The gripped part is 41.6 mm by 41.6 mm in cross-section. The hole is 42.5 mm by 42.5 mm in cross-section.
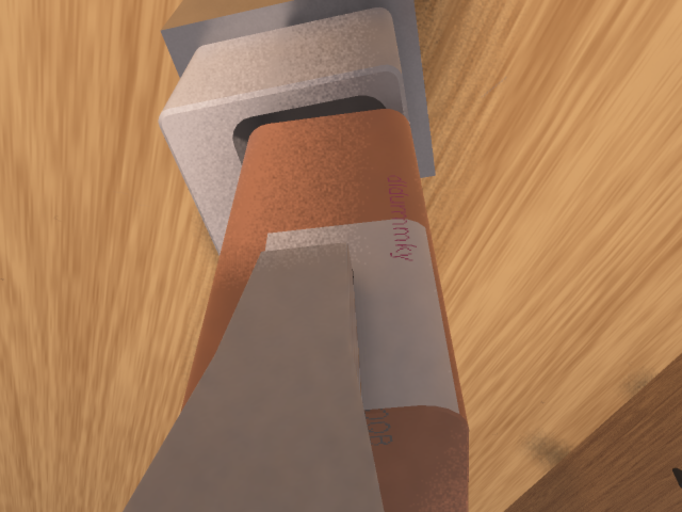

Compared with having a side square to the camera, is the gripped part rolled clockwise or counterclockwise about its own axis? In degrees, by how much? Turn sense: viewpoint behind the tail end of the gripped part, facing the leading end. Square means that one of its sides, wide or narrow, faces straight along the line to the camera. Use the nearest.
counterclockwise, 8.9 degrees

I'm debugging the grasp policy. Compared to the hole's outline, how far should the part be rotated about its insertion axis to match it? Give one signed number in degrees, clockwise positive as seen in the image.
-4.0°

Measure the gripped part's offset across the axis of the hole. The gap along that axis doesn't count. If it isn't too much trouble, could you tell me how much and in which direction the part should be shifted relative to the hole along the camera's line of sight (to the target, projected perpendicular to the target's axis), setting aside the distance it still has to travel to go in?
1.7 mm away from the camera

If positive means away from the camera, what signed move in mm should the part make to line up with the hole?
+1.7 mm

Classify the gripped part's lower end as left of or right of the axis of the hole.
right
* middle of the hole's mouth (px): [322, 175]
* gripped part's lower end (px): [336, 186]
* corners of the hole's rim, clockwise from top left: [225, 121], [384, 90], [407, 222], [271, 244]
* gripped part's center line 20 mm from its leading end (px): [336, 232]
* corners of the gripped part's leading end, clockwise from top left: [242, 126], [409, 104], [418, 237], [277, 252]
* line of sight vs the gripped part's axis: 33.7 degrees
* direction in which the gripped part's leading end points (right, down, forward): [0.00, -0.65, 0.76]

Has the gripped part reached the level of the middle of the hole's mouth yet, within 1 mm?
no
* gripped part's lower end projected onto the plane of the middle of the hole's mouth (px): [337, 170]
